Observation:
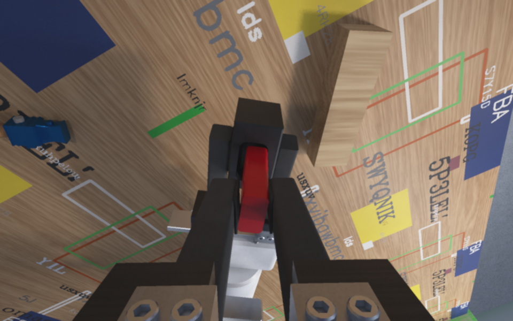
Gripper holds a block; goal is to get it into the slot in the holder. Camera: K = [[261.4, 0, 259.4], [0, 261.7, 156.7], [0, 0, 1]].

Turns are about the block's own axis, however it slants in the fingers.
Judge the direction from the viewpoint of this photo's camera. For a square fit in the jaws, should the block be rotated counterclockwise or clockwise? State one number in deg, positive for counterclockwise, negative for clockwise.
+8
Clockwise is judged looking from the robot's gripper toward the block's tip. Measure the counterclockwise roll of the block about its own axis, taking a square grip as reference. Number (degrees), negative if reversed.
-8
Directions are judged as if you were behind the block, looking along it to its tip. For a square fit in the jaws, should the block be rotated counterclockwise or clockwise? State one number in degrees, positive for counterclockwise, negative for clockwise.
+8
